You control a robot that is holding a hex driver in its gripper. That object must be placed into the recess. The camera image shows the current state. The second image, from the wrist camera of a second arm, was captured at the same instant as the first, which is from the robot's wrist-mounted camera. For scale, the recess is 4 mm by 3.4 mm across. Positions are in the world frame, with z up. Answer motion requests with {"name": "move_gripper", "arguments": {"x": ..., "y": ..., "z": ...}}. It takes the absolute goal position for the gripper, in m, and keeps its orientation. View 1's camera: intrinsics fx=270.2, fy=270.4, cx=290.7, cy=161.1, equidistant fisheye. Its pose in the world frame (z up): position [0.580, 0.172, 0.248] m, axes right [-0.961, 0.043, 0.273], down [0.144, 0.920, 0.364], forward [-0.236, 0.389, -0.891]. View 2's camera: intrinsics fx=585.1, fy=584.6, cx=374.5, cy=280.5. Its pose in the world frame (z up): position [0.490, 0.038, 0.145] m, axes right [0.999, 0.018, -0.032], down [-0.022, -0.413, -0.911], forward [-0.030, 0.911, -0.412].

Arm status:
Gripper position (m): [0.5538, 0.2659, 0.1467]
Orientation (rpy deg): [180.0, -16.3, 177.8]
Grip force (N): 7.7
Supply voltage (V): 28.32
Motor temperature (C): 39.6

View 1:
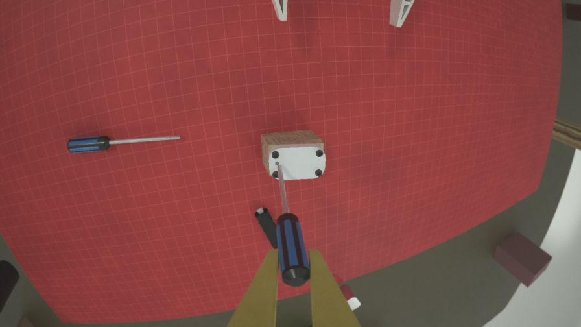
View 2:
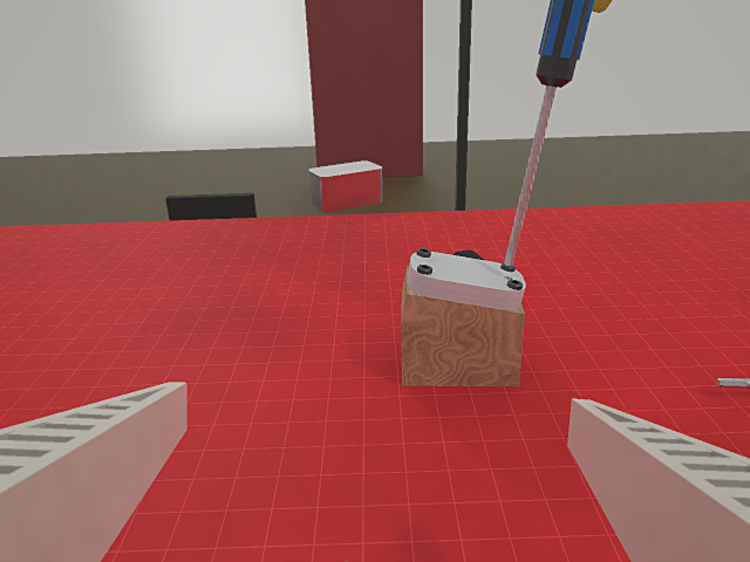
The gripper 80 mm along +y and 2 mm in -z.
{"name": "move_gripper", "arguments": {"x": 0.5538, "y": 0.3459, "z": 0.1447}}

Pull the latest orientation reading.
[180.0, -16.3, 177.8]

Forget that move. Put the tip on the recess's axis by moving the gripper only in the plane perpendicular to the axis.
{"name": "move_gripper", "arguments": {"x": 0.5550, "y": 0.2659, "z": 0.1465}}
